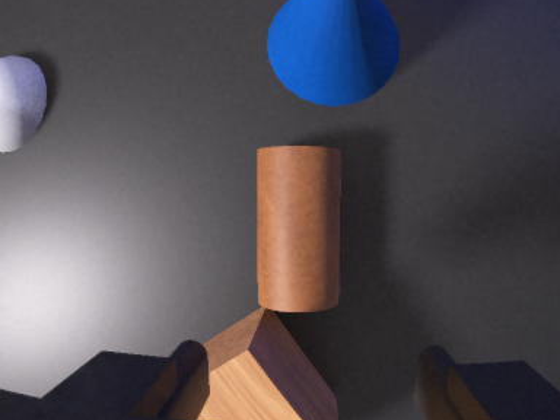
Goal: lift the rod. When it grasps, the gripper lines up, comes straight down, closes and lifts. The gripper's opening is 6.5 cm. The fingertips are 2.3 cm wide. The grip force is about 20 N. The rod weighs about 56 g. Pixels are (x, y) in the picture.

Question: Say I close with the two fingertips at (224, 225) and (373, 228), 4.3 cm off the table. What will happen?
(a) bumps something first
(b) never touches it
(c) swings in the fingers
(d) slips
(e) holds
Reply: b
